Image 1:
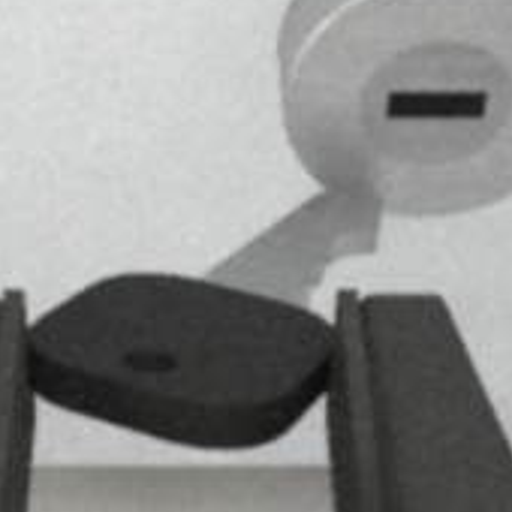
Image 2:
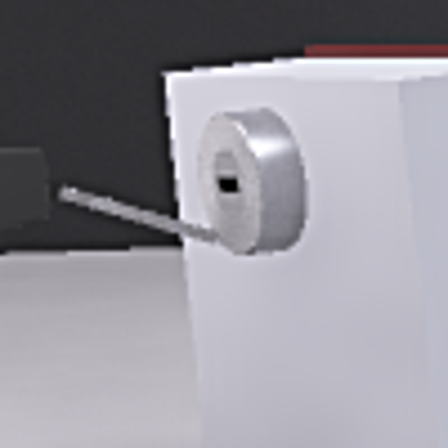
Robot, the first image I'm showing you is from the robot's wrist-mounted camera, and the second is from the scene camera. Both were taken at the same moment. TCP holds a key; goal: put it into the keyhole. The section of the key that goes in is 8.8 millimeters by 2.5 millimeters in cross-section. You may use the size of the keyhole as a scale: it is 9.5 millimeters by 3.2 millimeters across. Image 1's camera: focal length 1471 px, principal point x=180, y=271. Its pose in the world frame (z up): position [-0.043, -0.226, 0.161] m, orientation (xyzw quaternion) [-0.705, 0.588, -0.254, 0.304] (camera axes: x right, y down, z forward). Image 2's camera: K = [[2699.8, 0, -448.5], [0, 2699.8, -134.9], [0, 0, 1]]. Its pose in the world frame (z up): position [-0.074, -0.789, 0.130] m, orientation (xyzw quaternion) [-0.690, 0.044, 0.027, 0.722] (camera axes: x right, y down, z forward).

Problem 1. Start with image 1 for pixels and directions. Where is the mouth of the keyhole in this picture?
x=436, y=104

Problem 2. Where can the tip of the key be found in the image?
x=369, y=204

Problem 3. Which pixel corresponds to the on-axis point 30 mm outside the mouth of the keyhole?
x=483, y=327

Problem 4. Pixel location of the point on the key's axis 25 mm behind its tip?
x=276, y=279

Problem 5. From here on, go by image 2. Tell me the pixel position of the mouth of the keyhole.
x=228, y=184

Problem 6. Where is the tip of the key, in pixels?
x=217, y=239

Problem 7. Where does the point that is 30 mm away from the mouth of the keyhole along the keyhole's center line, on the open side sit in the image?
x=93, y=201

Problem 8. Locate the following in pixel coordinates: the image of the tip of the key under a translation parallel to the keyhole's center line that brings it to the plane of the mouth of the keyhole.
x=222, y=238

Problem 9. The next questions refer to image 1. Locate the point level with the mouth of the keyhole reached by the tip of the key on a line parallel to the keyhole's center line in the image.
x=368, y=196

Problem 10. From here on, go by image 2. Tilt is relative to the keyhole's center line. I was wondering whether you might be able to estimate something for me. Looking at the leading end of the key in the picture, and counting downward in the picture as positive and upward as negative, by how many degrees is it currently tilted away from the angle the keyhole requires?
+24°

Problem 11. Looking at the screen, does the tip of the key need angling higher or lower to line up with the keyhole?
Higher

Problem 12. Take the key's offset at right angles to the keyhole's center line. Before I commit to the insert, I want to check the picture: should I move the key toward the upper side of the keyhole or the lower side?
Move it toward the upper side in the picture.

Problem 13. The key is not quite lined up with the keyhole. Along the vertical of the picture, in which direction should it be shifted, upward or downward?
Upward

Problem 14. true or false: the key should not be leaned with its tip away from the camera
false

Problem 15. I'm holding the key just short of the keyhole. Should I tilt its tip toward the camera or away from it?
Away from the camera.

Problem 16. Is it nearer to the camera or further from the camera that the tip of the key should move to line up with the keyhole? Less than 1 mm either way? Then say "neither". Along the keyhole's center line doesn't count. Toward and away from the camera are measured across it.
nearer

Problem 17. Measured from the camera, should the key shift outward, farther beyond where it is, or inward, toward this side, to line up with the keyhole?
Inward
